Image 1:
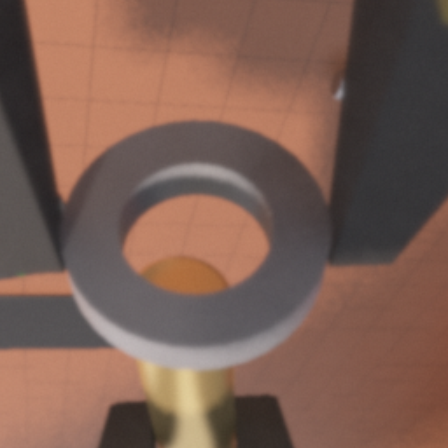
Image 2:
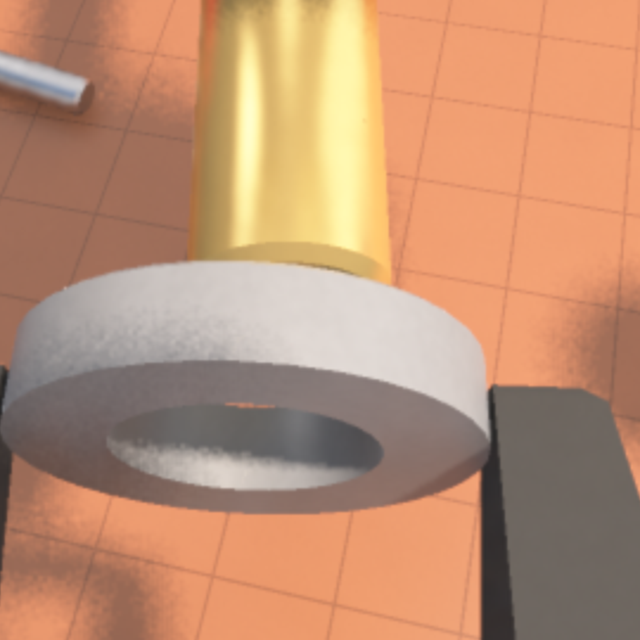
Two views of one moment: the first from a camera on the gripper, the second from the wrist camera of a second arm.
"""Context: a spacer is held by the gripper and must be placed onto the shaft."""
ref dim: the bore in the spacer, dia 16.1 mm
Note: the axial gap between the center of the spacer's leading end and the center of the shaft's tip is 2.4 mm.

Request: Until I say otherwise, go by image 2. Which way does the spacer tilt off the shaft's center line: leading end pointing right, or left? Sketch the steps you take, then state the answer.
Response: Leading end at (250, 362)
10 mm back along its center line: (240, 532)
If it were straight, that would be at (246, 533)
The difference has a component of 6.5 px left
At about 17.87 px/mm, that's 6.5 / 17.87 = 0.4 mm
Its tail end leans asin(0.4 / 10) = 2° that way, so its leading end points right
So: right
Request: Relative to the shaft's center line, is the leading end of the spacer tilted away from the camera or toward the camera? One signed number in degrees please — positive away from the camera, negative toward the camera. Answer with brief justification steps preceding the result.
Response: Leading end at (250, 362)
10 mm back along its center line: (240, 532)
If it were straight, that would be at (246, 533)
The difference has a component of 1.0 px toward the camera
At about 3.91 px/mm, that's 1.0 / 3.91 = 0.3 mm
Its tail end leans asin(0.3 / 10) = 2° that way, so its leading end points away from the camera
So: 2
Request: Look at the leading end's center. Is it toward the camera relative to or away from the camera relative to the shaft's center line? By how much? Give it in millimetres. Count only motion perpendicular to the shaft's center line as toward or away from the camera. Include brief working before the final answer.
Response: Image 2: leading end at (250, 362), shaft at (288, 299)
Image 1: leading end at (196, 255), shaft at (177, 298)
Let g be the gap along the axis, d the offset away from image 2's camera, and s the offset to the right in image 2
s ≈ -2.3 mm
In image 2 it looks 3.7 mm out along the axis: 0.92 g + 0.39 d + 0.01 s = 3.7
In image 1 it looks 4.3 mm out along the axis: 0.52 g + 0.85 d + 0.09 s = 4.3
Solving: g = 2.4 mm, d = 3.8 mm
So: away, 3.8 mm
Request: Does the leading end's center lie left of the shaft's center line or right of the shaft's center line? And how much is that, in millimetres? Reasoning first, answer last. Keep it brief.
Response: Leading end at (250, 362), shaft at (288, 299)
Gap along the axis ≈ 2.4 mm
Pushed straight on, it lands at (250, 323)
Its miss has a component of 37.4 px left
Scale that way ≈ 16.53 px/mm
Offset = 37.4 / 16.53 = 2.3 mm
So: left, 2.3 mm
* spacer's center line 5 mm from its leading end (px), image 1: (195, 229)
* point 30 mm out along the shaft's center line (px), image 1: (150, 96)
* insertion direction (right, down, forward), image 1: [0.05, 0.40, 0.91]
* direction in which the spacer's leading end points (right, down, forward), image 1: [0.02, 0.38, 0.93]
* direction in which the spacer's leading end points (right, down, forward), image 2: [0.04, -0.83, 0.55]
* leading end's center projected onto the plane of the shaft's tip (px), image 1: (197, 268)
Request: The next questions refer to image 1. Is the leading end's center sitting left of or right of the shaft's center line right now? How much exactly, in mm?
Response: right, 2.6 mm
